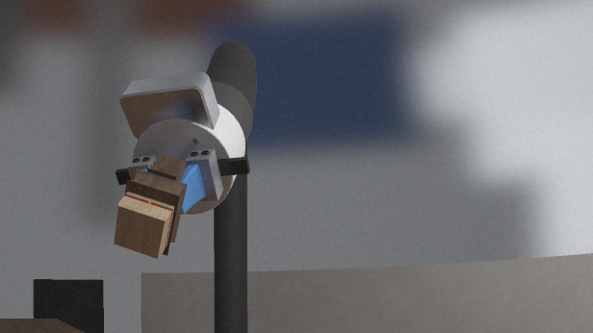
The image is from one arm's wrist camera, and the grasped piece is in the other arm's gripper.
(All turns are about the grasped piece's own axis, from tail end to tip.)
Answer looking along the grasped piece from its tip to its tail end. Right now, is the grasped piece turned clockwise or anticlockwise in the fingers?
clockwise
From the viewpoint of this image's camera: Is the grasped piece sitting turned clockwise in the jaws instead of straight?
yes
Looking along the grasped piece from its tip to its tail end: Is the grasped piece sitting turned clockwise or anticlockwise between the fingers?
clockwise
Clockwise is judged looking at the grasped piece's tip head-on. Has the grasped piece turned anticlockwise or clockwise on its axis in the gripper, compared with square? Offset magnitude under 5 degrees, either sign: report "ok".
clockwise
